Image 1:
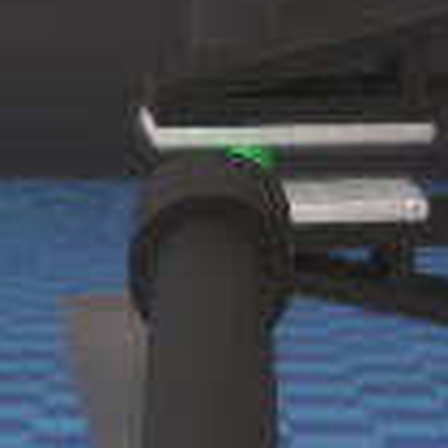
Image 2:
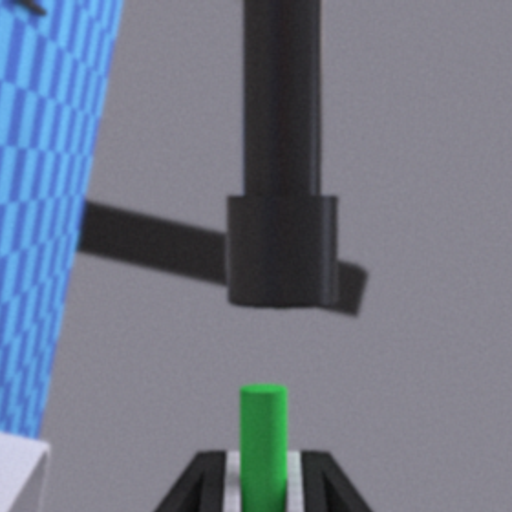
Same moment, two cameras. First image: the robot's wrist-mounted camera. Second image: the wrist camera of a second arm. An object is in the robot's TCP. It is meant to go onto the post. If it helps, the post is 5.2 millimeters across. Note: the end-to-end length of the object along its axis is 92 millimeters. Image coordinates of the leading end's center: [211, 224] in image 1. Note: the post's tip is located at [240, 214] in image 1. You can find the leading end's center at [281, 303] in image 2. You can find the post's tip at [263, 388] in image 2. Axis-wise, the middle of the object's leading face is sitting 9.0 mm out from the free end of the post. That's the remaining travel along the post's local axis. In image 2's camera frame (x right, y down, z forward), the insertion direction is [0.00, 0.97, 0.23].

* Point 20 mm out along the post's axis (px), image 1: [243, 300]
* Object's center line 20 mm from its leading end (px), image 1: [211, 316]
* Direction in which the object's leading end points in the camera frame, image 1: [0.00, -0.45, 0.89]
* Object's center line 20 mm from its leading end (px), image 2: [282, 113]
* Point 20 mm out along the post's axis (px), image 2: [263, 201]
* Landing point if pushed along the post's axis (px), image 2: [281, 384]
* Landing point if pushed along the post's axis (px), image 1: [212, 188]
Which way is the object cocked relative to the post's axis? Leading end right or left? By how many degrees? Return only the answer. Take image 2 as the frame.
0 degrees
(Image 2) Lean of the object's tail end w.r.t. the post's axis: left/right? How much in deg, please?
0 degrees
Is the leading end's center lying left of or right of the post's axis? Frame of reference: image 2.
Right
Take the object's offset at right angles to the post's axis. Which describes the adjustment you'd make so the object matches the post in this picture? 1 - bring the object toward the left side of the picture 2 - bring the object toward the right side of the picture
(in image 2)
1
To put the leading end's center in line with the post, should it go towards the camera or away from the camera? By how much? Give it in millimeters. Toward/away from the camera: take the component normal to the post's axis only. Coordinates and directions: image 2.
2.4 mm towards
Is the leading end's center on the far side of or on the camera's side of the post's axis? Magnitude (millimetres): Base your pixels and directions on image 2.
2.4 mm to the far side
